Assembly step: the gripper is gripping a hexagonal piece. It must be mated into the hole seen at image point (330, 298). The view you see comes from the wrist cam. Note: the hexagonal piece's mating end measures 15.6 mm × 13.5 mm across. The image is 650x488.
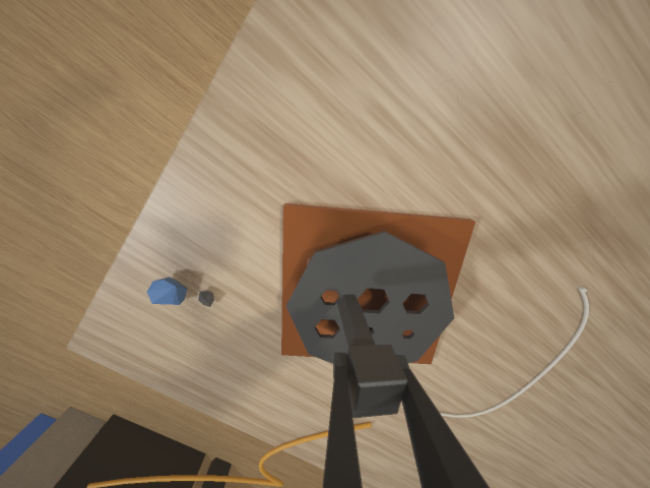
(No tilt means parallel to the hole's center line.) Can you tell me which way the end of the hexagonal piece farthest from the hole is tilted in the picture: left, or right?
Right

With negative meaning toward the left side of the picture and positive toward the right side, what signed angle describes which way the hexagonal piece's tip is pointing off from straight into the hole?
-8.0°

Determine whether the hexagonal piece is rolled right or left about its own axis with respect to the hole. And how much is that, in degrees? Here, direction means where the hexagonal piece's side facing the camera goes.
0.0°

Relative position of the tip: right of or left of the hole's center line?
right

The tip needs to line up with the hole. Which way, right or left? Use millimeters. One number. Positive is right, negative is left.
-12.8

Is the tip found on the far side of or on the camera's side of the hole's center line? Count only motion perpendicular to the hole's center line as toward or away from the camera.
camera's side

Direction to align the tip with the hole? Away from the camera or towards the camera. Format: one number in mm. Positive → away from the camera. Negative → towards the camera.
+12.7
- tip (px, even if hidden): [347, 301]
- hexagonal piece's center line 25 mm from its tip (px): [356, 327]
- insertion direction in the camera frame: [0.00, -0.37, 0.93]
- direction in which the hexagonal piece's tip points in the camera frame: [-0.15, -0.40, 0.91]
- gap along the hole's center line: 23.9 mm
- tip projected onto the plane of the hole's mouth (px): [346, 283]
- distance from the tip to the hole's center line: 18.0 mm
